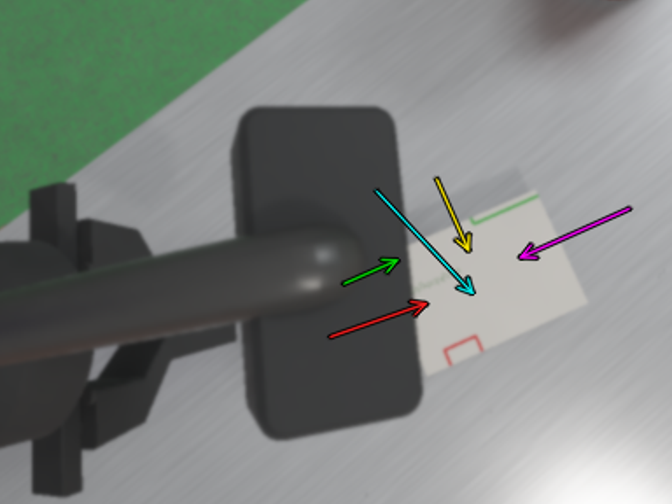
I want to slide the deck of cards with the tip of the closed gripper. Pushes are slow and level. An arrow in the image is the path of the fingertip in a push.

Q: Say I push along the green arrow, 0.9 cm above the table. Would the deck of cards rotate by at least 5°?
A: Yes.

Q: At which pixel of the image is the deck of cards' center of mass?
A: (481, 280)

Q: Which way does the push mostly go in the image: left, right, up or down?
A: right

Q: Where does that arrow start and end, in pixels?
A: From (343, 283) to (396, 260)
